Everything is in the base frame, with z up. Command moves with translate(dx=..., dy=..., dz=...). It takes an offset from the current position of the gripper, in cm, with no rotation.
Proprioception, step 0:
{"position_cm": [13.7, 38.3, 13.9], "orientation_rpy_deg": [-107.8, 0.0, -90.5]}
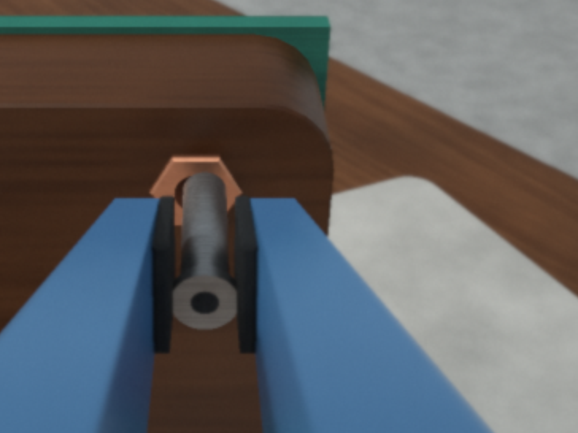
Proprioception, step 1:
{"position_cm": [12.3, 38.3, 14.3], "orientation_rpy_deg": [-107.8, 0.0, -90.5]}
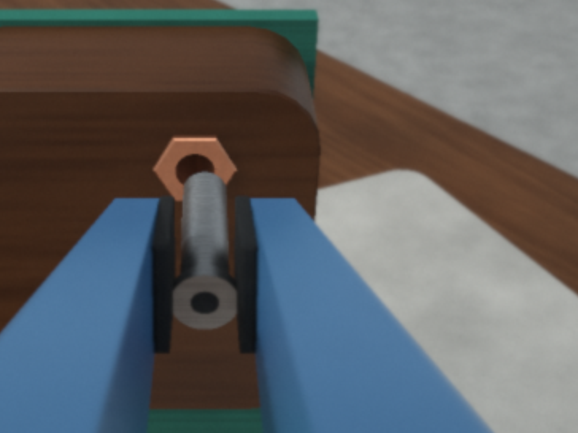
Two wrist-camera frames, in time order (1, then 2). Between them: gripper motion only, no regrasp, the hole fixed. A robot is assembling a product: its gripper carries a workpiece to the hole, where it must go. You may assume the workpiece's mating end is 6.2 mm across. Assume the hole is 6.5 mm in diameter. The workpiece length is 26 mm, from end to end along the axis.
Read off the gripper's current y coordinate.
38.3

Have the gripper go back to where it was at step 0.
translate(dx=1.4, dy=0.0, dz=-0.4)

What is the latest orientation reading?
[-107.8, 0.0, -90.5]
